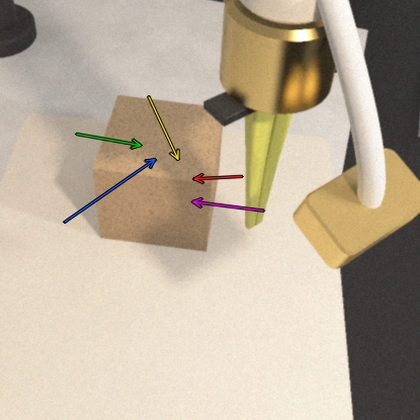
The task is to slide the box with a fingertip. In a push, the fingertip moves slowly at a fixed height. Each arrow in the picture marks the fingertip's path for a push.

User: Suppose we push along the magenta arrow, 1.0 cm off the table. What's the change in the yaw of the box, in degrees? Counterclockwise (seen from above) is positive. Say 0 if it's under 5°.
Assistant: 0
